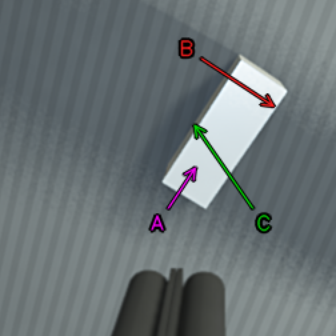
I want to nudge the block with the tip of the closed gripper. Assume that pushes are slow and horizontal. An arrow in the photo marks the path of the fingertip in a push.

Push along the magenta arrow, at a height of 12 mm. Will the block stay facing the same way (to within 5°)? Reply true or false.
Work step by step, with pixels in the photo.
The push goes from (168, 208) to (195, 168).
In the photo, it goes mostly up.
The center of mass is at (222, 130).
The push's line passes through the center of mass.
Pushing up, through the center of mass, slides it with almost no turn.
Answer: true
